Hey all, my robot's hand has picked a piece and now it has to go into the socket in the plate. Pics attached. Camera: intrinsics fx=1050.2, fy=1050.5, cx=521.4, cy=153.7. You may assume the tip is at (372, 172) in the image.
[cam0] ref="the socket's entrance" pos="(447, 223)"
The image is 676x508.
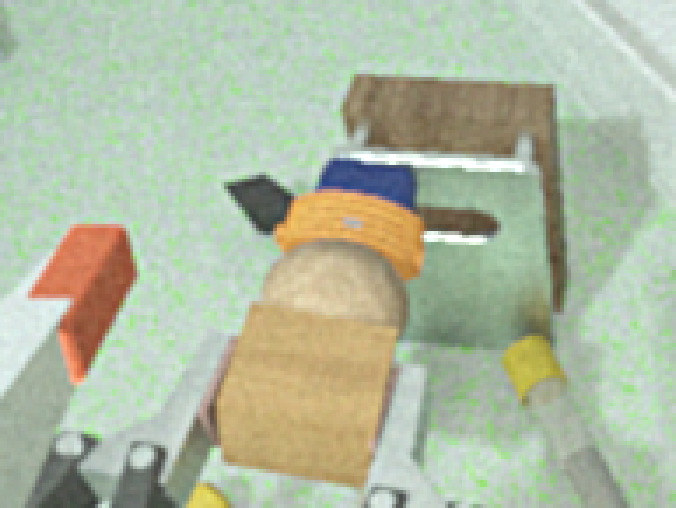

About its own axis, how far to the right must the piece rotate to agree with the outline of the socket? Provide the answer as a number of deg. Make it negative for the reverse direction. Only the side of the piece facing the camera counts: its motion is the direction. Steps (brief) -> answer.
Across its tip, its midline runs from (329, 163) to (415, 180)
Matched to the socket, that would run from (330, 170) to (415, 173)
So it's rolled about 14° to the right
=> -14
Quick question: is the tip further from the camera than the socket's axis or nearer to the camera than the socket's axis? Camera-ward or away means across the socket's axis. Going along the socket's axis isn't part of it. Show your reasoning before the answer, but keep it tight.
Tip at (372, 172), socket at (447, 223)
Gap along the axis ≈ 0.8 mm
Pushed straight in, it lands at (373, 169)
Its miss has a component of 30.6 px nearer to the camera
Scale that way ≈ 2.45 px/mm
Offset = 30.6 / 2.45 = 12.5 mm
=> nearer
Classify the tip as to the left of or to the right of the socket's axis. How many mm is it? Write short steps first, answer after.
Tip at (372, 172), socket at (447, 223)
Gap along the axis ≈ 0.8 mm
Pushed straight in, it lands at (373, 169)
Its miss has a component of 86.3 px to the left
Scale that way ≈ 3.97 px/mm
Offset = 86.3 / 3.97 = 21.7 mm
=> left, 21.7 mm
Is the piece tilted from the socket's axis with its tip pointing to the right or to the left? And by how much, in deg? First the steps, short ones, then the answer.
Tip at (372, 172)
50 mm back along its center line: (324, 344)
If it were straight, that would be at (314, 343)
The difference has a component of 10.3 px to the right
At about 4.69 px/mm, that's 10.3 / 4.69 = 2.2 mm
Its rear end leans asin(2.2 / 50) = 3° that way, so its tip points to the left
=> left, 3 degrees
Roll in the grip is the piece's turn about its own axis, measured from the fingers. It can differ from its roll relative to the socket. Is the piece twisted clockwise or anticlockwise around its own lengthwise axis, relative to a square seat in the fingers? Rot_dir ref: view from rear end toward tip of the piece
clockwise
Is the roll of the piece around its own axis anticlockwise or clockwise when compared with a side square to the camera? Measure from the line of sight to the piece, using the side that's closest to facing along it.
anticlockwise
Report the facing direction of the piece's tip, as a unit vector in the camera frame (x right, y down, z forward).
[0.11, -0.73, 0.67]
